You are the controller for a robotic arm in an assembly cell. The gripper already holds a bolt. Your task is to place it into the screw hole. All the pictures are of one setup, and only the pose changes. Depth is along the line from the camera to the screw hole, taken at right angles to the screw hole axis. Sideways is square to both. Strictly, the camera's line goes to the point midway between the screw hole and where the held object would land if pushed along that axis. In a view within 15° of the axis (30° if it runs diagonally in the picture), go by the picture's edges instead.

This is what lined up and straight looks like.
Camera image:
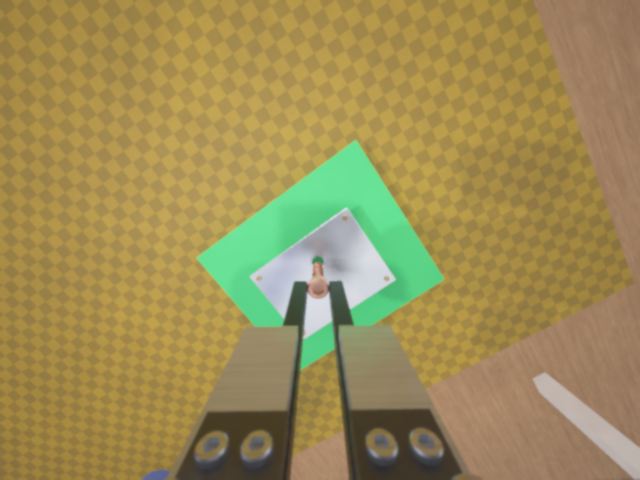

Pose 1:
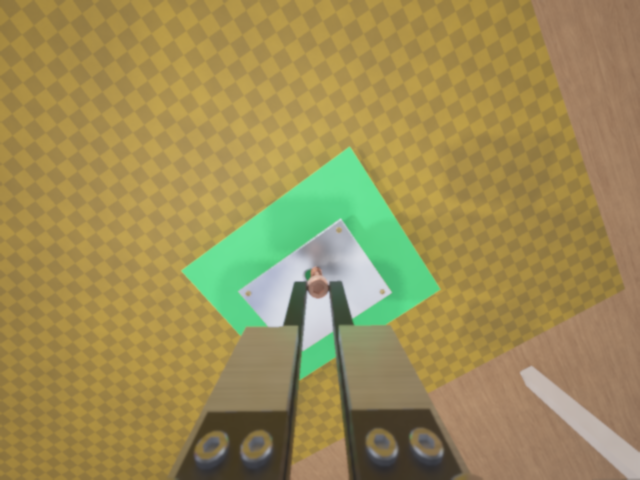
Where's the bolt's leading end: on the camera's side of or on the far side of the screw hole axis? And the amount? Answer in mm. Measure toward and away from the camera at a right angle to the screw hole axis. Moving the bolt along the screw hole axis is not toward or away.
camera's side, 3.7 mm

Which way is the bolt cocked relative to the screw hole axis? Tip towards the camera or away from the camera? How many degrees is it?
away, 6.3°

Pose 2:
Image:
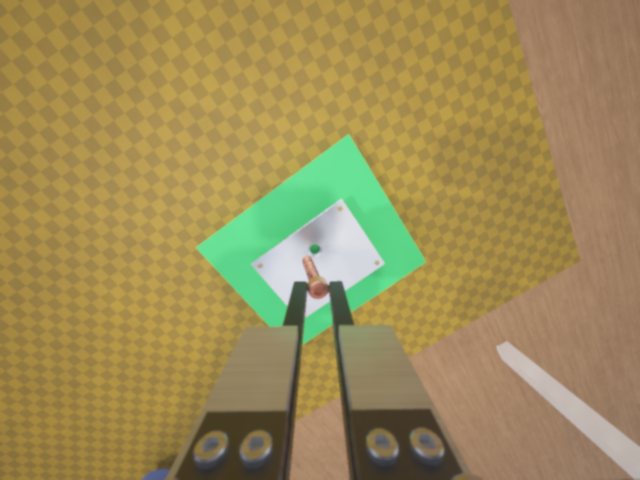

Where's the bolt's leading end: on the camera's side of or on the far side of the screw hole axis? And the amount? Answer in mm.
camera's side, 3.2 mm

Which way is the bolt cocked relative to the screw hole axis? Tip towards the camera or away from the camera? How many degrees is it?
towards, 7.2°

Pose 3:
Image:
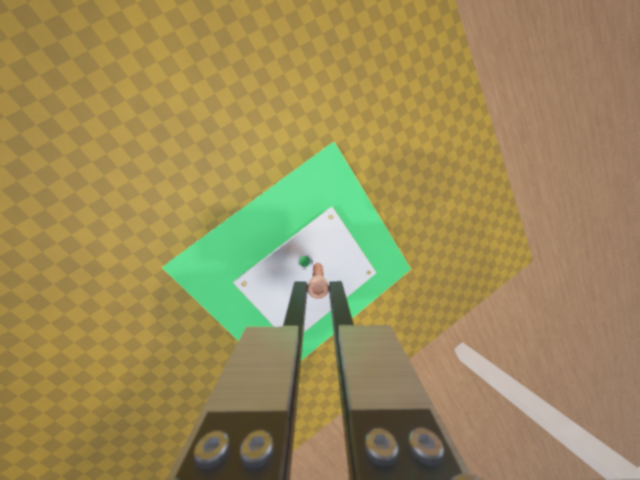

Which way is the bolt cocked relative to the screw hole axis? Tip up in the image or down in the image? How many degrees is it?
up, 0.5°

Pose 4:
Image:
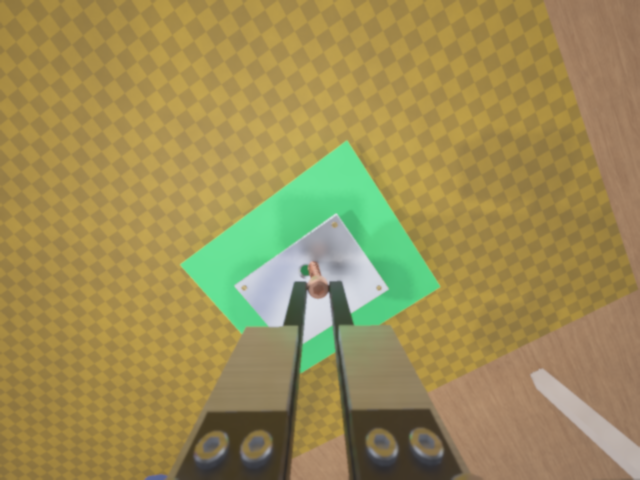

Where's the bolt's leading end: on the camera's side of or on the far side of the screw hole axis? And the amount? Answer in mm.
camera's side, 4.8 mm

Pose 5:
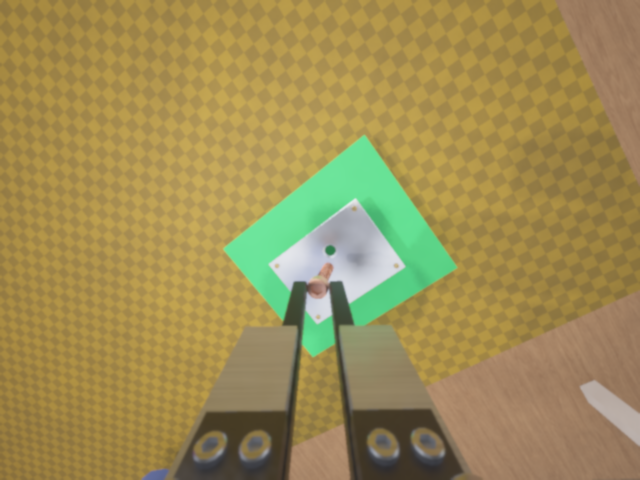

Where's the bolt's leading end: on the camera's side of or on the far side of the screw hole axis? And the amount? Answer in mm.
far side, 5.0 mm

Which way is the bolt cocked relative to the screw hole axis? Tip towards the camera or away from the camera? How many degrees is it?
towards, 1.2°

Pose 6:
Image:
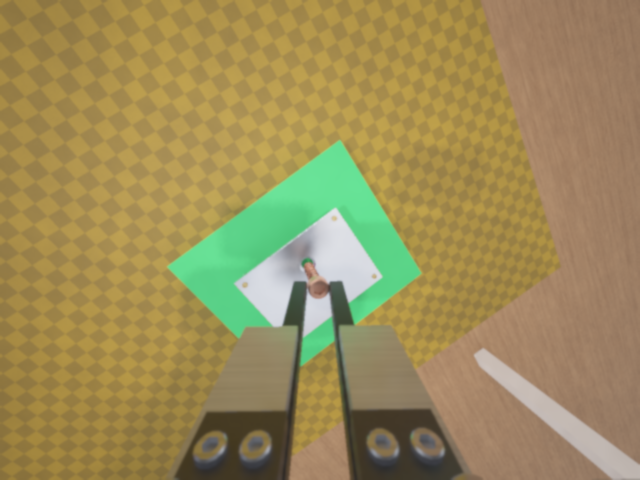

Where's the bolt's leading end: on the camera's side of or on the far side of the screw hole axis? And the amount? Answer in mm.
camera's side, 0.2 mm

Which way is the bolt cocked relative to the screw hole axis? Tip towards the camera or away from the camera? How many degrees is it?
towards, 0.1°

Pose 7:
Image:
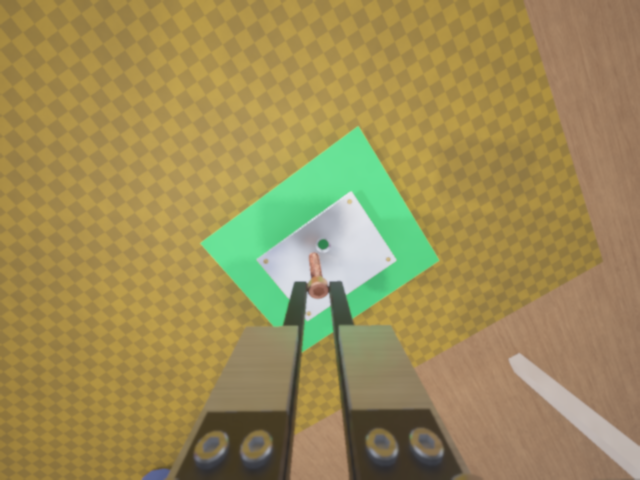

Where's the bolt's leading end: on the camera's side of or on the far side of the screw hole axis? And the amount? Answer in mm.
far side, 0.6 mm

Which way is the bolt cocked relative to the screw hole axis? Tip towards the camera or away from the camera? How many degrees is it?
towards, 12.5°
